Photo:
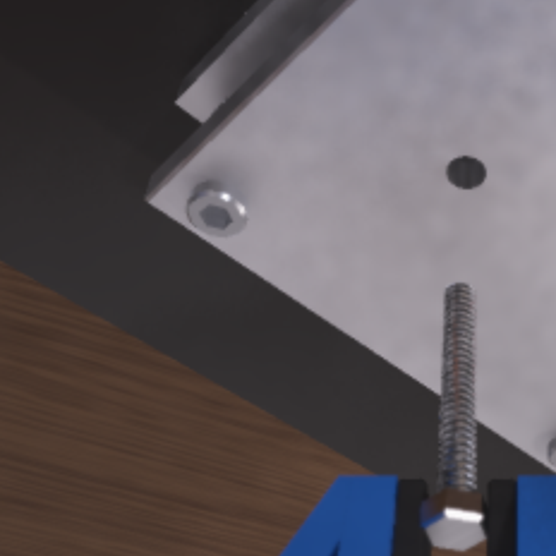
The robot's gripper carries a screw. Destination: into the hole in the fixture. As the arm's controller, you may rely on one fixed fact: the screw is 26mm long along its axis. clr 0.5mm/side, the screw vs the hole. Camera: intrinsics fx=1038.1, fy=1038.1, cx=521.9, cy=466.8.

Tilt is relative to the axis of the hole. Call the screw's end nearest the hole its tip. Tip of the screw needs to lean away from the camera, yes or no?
No
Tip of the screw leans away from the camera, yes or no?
Yes
